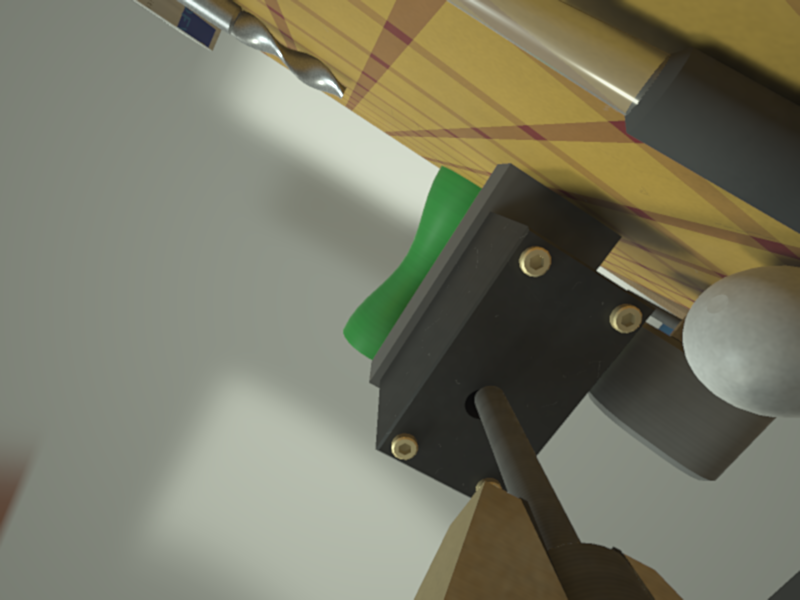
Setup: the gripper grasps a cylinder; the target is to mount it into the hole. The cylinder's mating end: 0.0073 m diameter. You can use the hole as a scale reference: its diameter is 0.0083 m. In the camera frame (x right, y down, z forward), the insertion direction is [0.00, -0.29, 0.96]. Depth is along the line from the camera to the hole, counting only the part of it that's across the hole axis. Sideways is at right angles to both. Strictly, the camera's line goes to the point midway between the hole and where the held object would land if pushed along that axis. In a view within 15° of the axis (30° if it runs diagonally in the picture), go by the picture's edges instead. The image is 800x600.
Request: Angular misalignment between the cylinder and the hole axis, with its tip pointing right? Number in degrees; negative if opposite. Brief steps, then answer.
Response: Tip at [489, 399]
30 mm back along its center line: [527, 484]
If it were straight, that would be at [526, 485]
The difference has a component of 1.4 px right
At about 5.8 px/mm, that's 1.4 / 5.8 = 0.2 mm
Its back end leans asin(0.2 / 30) = 0° that way
So: 0

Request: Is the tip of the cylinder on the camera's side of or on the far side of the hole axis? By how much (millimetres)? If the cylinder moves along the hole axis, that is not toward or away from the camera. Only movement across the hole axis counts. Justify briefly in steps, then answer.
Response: Tip at [489, 399], hole at [481, 404]
Gap along the axis ≈ 2.1 mm
Pushed straight in, it lands at [488, 395]
Its miss has a component of 6.5 px towards the camera
Scale that way ≈ 3.61 px/mm
Offset = 6.5 / 3.61 = 1.8 mm
So: camera's side, 1.8 mm

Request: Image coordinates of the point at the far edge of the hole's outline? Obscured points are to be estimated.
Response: [486, 418]

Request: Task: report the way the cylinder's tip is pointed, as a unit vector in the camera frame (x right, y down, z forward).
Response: [-0.01, -0.28, 0.96]
